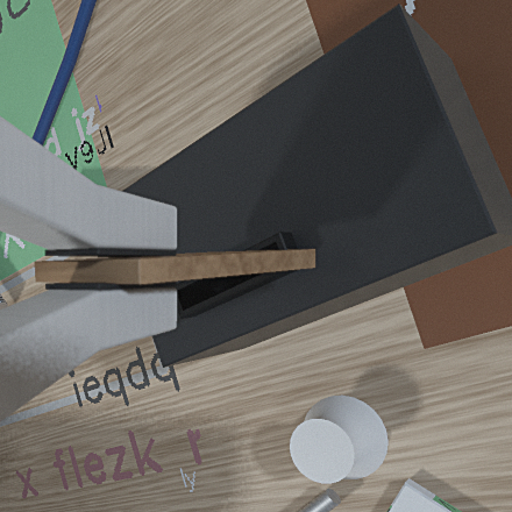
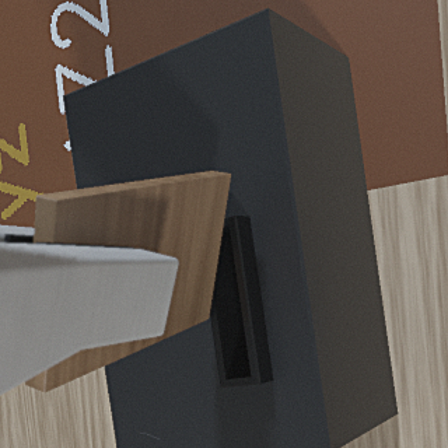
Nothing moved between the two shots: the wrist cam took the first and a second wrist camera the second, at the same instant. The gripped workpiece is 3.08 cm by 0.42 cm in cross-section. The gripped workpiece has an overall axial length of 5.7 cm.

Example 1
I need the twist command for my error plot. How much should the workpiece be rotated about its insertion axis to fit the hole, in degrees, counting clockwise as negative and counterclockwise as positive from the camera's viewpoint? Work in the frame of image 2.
23°

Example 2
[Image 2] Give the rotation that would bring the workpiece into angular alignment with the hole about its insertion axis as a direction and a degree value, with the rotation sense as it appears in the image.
anticlockwise 23 deg

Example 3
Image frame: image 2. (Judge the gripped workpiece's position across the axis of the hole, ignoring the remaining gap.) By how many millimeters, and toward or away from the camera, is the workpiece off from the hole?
1.6 mm away from the camera.

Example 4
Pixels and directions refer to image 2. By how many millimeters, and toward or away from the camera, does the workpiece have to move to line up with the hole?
1.6 mm toward the camera.

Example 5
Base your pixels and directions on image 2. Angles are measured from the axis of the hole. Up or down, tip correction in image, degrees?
Down 8°
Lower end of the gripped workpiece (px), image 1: [259, 259]
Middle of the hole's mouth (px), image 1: [226, 278]
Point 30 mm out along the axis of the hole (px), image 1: [161, 281]
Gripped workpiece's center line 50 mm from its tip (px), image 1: [109, 269]
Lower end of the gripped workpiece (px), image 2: [211, 247]
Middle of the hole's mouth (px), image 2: [227, 303]
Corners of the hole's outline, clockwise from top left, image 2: [204, 231], [229, 225], [251, 376], [226, 379]
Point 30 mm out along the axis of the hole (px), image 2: [154, 311]
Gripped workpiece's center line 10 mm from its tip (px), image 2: [187, 253]
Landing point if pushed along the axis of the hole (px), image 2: [219, 247]
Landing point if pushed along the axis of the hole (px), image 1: [266, 259]
